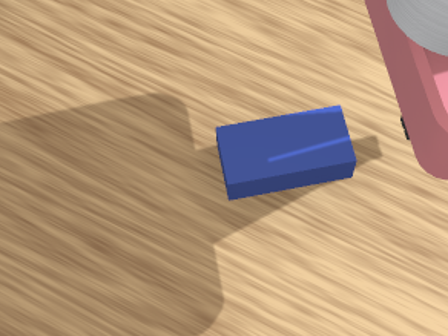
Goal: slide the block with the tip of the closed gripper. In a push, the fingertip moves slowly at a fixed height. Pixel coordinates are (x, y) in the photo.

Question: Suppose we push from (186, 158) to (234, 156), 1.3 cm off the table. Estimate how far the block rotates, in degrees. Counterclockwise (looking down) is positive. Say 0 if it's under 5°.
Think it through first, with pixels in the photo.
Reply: In the photo, it goes mostly right.
The center of mass is at (284, 152).
The push's line passes through the center of mass.
Pushing right, through the center of mass, slides it with almost no turn.
Answer: 0
